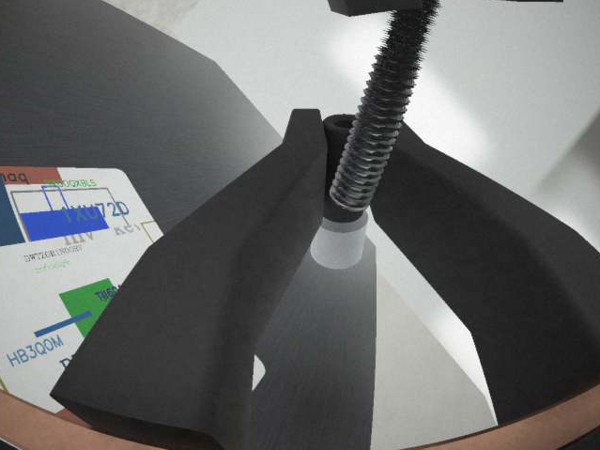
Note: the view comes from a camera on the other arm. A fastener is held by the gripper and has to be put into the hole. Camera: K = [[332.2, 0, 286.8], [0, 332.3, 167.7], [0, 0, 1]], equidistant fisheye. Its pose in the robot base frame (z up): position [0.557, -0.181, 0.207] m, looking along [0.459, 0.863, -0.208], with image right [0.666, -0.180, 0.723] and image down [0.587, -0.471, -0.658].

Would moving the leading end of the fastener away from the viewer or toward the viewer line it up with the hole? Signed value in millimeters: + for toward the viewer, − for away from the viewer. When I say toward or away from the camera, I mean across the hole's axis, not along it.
-32.1
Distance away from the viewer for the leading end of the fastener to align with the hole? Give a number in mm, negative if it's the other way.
32.1
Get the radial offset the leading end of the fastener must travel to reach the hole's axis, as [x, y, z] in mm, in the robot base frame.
[7.3, 30.2, 8.0]
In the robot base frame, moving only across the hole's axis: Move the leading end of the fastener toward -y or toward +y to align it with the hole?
+y
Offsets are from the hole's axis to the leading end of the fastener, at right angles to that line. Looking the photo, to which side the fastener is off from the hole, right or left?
Right
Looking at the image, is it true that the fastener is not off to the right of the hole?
No
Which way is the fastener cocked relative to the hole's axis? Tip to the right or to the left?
Left
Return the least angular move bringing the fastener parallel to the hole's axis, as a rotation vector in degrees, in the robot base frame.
[-2, -13, -2]
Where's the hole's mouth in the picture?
[348, 122]
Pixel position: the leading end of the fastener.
[348, 199]
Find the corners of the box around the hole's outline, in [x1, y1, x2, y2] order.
[334, 117, 362, 127]
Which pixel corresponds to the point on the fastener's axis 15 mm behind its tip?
[386, 96]
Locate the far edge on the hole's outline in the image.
[348, 117]
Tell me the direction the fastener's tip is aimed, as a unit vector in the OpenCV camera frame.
[-0.22, 0.85, 0.48]
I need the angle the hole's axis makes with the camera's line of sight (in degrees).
70
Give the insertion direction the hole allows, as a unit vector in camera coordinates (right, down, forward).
[0.01, 0.88, 0.48]
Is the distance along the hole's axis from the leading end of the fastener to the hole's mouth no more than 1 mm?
Yes
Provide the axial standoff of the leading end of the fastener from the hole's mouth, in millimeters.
0.8
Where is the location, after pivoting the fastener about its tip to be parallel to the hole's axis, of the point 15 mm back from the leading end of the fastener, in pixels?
[358, 92]
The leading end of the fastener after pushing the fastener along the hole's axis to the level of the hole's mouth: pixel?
[348, 203]
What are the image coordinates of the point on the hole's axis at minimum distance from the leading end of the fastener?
[348, 118]
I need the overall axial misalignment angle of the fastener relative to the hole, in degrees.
13
